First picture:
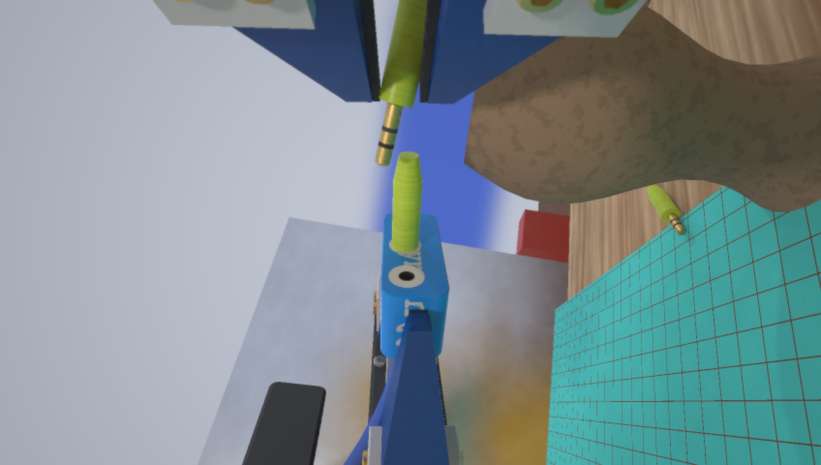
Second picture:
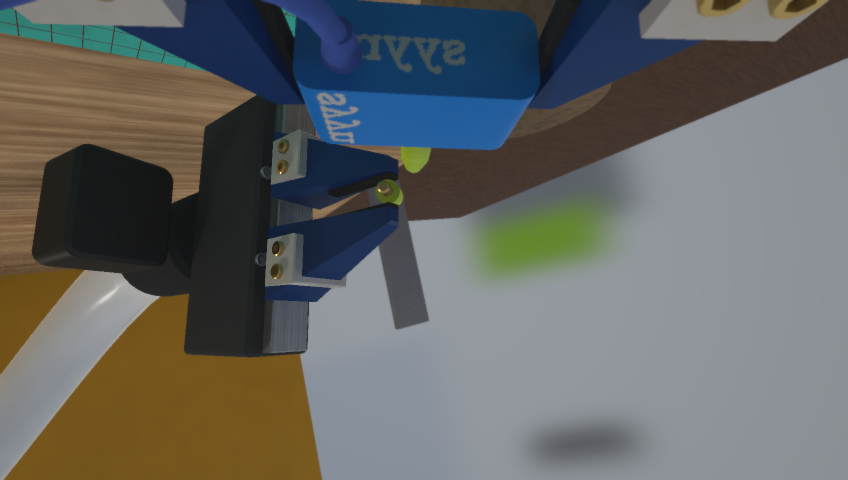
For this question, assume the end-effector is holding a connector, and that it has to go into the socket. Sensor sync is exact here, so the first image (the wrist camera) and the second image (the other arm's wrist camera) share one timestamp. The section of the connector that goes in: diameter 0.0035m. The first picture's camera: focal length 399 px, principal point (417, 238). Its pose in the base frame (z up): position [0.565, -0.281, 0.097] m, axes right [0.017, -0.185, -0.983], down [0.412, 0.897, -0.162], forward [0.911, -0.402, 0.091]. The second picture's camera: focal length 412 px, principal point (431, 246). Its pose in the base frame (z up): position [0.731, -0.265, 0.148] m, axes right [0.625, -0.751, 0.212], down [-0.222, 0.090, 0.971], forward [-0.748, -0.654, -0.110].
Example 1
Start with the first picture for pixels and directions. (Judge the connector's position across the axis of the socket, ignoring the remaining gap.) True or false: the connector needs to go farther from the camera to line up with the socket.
False
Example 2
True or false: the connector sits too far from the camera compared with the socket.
True
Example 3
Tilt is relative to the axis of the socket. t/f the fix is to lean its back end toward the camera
true
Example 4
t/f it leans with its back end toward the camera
false
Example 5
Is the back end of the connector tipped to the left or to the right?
right
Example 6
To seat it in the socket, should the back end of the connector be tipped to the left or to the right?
left
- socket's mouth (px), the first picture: (406, 276)
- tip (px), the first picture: (381, 164)
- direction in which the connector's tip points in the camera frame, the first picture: [-0.25, 0.86, 0.43]
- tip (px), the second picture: (383, 186)
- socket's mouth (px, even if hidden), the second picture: (353, 117)
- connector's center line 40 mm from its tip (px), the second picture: (394, 198)
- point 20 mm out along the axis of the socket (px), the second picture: (360, 153)
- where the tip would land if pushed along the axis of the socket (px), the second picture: (380, 146)
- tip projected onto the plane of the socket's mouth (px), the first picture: (381, 261)
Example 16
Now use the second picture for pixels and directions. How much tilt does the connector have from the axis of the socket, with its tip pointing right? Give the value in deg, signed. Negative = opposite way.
-6
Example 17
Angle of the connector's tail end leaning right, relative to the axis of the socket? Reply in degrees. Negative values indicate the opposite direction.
6
